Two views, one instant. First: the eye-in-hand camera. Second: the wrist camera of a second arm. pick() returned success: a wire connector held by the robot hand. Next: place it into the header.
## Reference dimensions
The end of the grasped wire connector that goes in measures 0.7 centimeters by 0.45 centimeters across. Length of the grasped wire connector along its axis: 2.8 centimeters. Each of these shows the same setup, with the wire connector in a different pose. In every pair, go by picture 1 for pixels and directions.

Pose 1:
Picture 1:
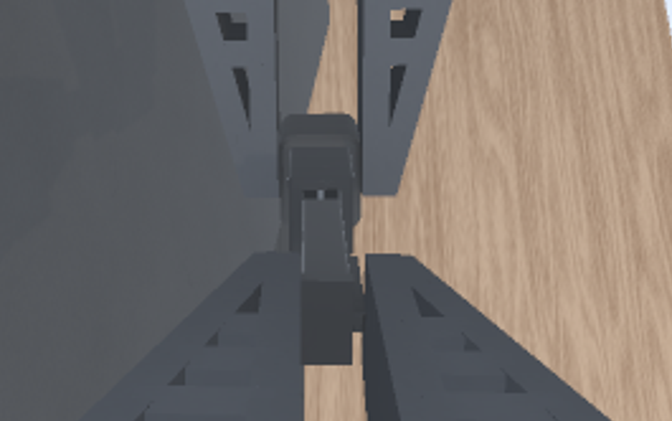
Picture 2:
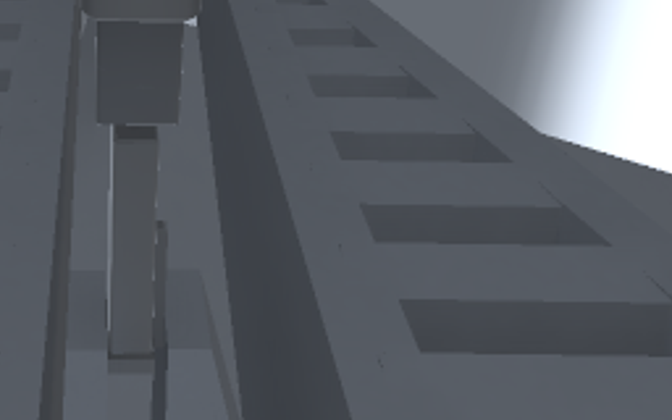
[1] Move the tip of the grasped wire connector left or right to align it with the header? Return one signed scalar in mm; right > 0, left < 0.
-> 0.1
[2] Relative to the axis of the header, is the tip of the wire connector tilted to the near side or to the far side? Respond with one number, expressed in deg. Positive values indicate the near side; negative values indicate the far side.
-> -3
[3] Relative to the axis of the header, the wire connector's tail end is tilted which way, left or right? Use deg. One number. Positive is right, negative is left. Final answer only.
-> 0
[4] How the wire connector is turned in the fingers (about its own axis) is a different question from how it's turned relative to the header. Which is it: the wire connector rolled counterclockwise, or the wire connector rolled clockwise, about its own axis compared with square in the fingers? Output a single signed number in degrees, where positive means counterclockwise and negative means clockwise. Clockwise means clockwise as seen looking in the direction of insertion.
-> 0
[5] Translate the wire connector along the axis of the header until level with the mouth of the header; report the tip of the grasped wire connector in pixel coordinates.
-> (321, 216)

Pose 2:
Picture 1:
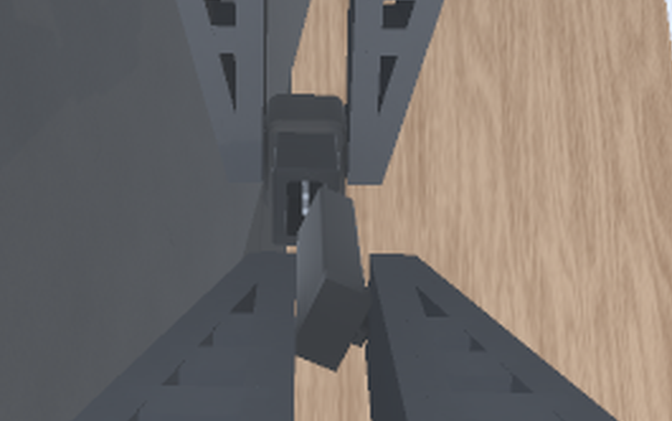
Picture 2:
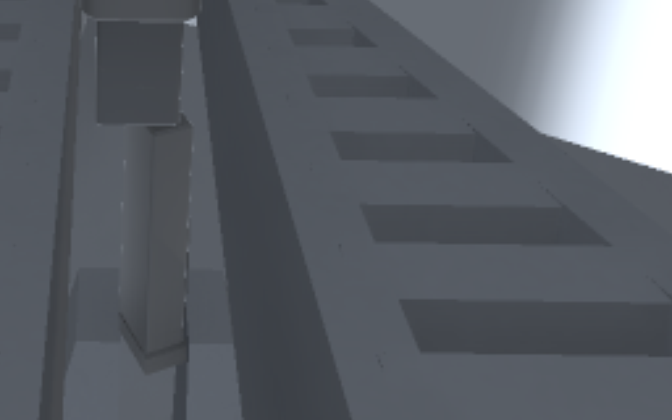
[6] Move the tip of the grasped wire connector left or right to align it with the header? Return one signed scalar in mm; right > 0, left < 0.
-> -2.4
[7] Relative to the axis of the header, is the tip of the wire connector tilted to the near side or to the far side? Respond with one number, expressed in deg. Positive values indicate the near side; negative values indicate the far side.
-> -4
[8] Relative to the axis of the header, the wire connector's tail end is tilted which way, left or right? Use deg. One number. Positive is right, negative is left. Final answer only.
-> 0
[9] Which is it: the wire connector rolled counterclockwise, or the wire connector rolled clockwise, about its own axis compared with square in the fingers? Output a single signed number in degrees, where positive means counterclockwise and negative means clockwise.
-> -23
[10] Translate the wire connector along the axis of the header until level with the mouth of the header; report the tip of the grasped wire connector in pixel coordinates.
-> (325, 210)

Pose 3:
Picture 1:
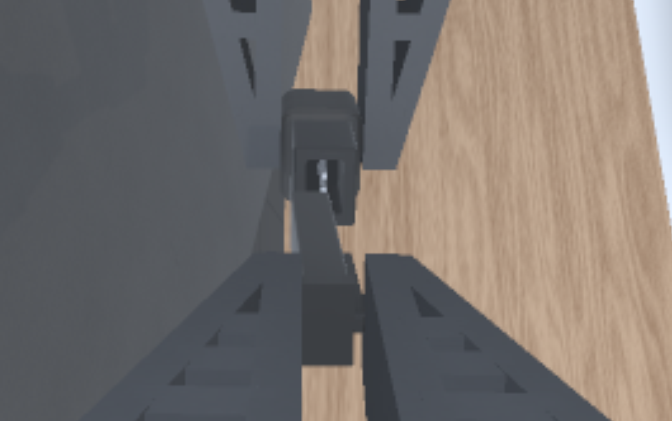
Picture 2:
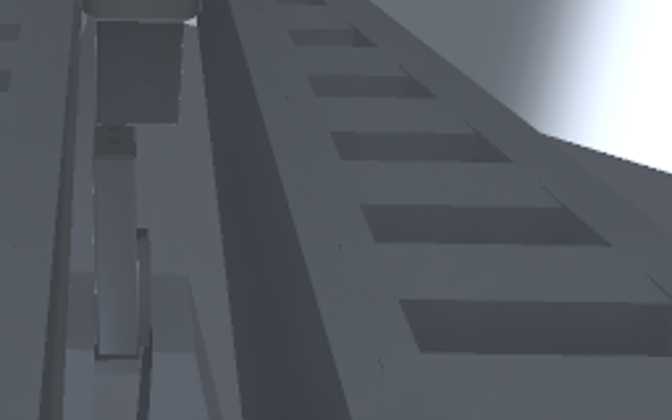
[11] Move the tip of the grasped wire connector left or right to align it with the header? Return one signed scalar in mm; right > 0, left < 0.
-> 2.3
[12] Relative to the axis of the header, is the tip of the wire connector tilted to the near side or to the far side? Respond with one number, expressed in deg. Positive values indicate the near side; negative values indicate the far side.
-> 0
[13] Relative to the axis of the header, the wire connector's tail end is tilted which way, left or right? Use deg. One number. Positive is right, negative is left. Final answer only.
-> 2
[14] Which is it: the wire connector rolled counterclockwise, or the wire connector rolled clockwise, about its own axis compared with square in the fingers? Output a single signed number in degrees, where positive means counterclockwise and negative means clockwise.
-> 0
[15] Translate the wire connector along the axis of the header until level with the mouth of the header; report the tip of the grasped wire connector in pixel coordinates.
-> (307, 199)

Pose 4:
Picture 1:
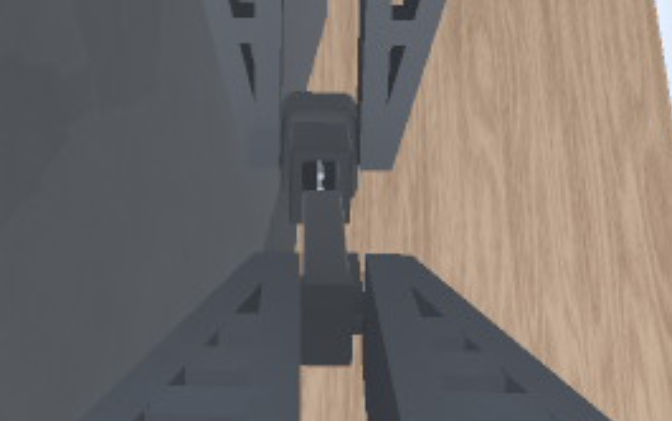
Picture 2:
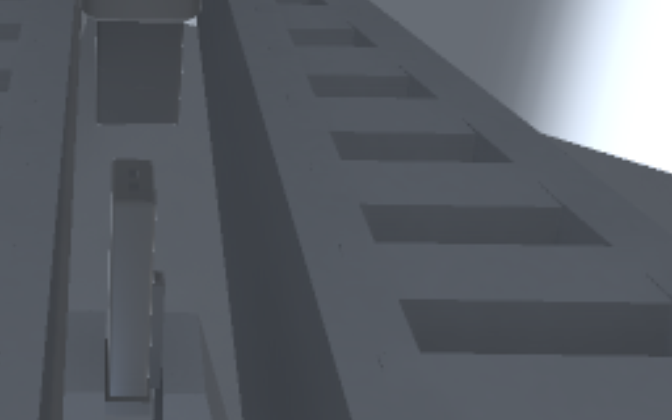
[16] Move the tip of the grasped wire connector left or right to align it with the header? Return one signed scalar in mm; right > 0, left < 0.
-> 0.0
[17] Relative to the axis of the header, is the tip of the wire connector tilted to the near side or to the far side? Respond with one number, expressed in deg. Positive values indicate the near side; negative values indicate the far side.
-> 0
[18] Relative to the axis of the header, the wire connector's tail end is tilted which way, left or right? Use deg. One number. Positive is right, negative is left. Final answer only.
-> 0
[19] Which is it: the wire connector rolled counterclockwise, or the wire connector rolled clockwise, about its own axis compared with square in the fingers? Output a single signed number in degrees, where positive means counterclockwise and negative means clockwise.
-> 0
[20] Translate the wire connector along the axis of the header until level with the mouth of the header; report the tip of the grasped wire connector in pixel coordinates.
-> (320, 187)
